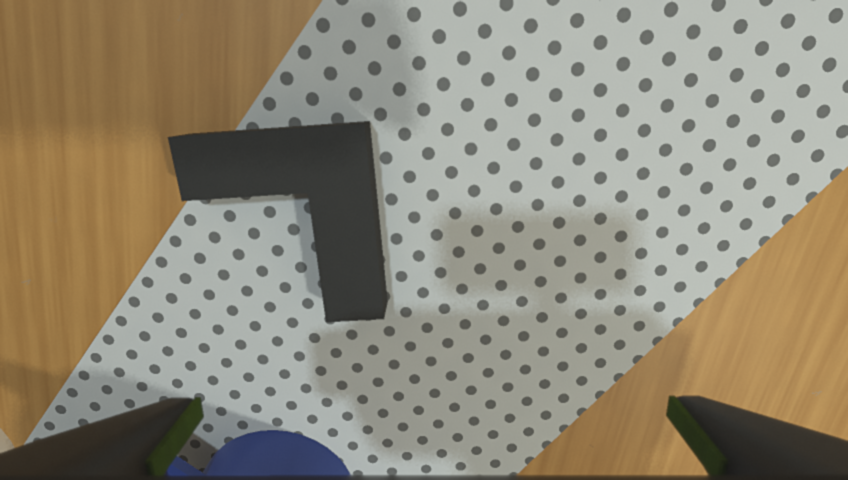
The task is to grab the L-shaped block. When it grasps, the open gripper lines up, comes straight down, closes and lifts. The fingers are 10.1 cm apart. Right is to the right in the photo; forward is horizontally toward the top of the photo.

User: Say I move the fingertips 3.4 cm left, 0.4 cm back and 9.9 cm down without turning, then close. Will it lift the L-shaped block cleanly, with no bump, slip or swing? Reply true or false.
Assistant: true

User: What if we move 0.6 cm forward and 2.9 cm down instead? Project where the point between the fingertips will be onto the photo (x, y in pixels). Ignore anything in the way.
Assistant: [432, 321]

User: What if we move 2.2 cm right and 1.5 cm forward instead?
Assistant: [537, 342]

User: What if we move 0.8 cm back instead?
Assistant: [432, 436]

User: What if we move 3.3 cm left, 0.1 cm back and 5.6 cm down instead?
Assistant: [331, 303]
